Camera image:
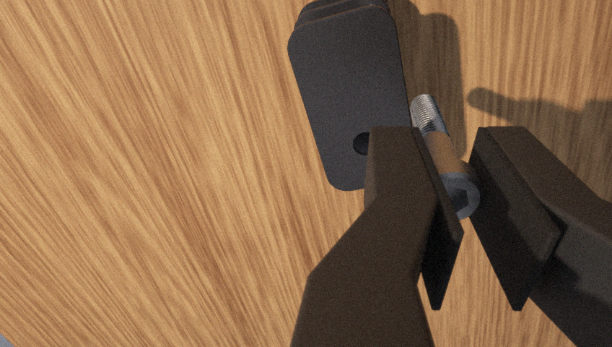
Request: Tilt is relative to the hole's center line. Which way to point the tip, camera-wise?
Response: Toward the camera.

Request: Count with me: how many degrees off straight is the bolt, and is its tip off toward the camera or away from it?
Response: 2 degrees, away from the camera.

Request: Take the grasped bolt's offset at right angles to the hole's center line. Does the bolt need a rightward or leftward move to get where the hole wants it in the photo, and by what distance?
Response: Leftward, 19 mm

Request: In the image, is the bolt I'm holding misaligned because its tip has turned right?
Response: Yes

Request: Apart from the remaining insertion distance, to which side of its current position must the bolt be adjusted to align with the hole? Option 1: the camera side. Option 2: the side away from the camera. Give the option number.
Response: 2
